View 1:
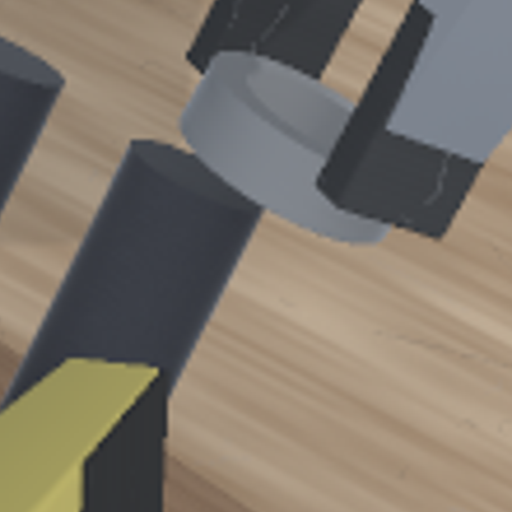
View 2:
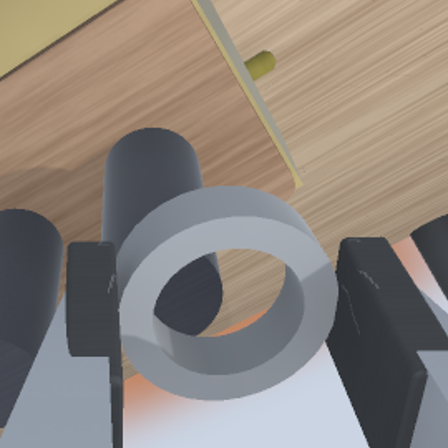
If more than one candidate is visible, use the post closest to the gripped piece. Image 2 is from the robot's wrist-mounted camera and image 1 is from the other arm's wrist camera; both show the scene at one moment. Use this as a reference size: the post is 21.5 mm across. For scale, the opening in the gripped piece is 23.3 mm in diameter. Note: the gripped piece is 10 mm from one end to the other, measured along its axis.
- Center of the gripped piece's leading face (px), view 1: (282, 176)
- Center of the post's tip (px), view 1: (198, 174)
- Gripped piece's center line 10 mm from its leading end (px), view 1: (317, 117)
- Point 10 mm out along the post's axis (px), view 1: (229, 113)
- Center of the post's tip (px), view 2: (160, 296)
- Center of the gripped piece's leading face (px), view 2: (214, 278)
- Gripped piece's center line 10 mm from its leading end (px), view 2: (228, 313)
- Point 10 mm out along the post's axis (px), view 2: (162, 329)
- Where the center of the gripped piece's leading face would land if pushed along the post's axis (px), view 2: (211, 260)
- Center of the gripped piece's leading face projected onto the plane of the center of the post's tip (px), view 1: (264, 212)
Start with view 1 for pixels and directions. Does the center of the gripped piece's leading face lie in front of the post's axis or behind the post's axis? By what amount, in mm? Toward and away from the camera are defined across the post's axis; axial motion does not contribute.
In front, 2 mm
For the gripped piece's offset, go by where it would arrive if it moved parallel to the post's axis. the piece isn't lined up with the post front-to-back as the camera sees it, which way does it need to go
back, away from the camera
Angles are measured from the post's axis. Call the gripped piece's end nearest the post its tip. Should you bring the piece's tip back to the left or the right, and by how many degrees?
The right, 4°
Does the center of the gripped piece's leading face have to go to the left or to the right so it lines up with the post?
Left
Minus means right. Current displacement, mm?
-11 mm
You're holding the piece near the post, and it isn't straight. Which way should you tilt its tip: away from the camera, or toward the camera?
toward
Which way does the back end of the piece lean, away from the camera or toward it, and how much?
Toward the camera, 5 degrees.
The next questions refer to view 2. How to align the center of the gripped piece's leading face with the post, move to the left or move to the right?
Left
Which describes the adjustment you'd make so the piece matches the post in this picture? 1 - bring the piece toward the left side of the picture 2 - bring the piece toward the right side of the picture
1
